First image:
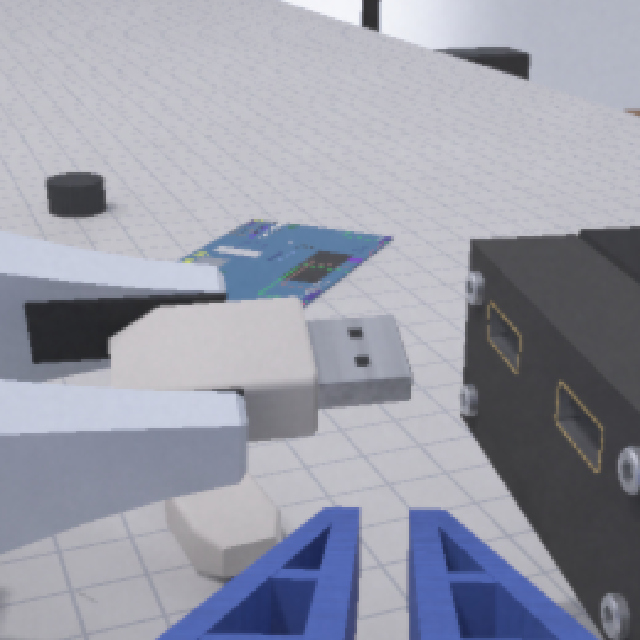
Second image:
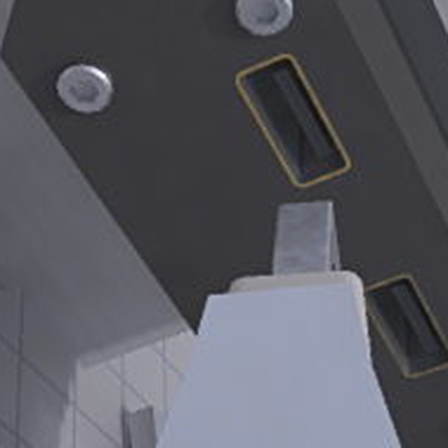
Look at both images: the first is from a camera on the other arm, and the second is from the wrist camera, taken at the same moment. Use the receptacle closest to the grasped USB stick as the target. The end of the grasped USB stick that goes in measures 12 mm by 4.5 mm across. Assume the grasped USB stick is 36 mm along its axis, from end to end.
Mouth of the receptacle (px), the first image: (503, 336)
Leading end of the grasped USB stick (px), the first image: (402, 356)
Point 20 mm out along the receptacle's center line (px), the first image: (356, 347)
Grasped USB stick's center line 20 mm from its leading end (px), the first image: (244, 370)
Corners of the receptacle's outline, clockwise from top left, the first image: (490, 302), (520, 336), (517, 373), (488, 336)
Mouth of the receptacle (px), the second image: (294, 122)
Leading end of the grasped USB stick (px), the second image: (313, 259)
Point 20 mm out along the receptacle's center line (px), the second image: (291, 262)
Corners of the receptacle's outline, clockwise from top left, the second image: (236, 77), (288, 55), (348, 166), (299, 185)
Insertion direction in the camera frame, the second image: [0.01, -0.74, 0.68]
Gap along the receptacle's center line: 14.9 mm
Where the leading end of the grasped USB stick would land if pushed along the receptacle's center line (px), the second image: (313, 157)
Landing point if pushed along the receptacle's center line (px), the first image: (513, 348)
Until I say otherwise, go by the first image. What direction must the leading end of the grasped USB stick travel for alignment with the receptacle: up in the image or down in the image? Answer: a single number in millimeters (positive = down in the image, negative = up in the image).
-1.6
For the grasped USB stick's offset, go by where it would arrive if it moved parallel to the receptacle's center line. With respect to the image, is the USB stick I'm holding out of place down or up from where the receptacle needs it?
down
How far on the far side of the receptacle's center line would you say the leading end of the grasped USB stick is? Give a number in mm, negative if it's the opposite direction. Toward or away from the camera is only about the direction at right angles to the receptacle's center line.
-3.8
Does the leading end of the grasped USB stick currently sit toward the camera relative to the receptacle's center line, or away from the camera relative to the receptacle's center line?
Toward
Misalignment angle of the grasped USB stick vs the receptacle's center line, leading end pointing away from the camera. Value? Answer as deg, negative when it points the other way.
-2
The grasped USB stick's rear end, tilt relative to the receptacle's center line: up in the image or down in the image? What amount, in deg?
Down, 1°
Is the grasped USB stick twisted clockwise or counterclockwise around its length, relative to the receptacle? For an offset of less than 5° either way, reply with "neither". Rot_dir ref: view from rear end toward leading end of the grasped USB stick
Clockwise
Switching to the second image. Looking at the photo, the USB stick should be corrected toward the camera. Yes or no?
Yes
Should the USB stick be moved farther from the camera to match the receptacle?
No
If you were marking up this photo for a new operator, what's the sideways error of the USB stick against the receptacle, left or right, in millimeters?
Right, 1.8 mm
